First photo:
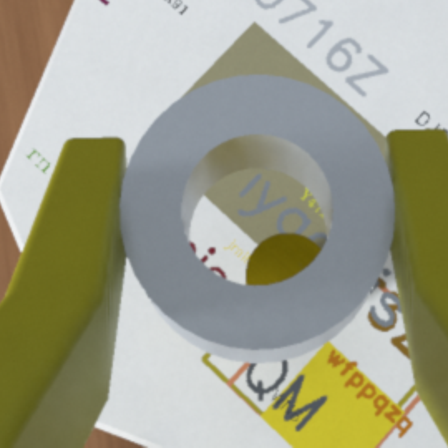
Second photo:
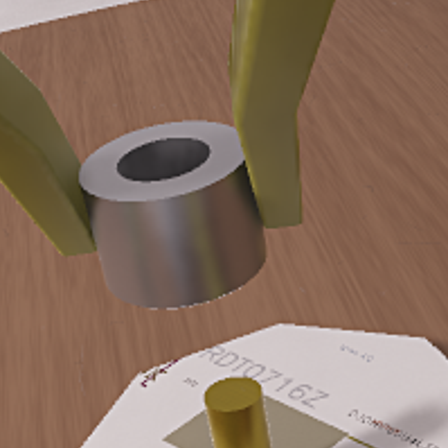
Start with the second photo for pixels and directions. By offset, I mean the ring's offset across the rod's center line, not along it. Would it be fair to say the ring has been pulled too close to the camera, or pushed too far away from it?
pushed
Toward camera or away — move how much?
1 mm toward the camera.
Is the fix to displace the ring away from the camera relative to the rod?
No
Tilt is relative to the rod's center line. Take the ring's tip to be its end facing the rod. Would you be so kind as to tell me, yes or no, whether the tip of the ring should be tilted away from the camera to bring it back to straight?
No
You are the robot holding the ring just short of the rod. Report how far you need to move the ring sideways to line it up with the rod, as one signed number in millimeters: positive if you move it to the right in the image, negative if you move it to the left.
+3 mm
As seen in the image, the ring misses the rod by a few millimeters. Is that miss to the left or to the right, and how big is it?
To the left, 3 mm
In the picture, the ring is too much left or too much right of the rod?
Too much left
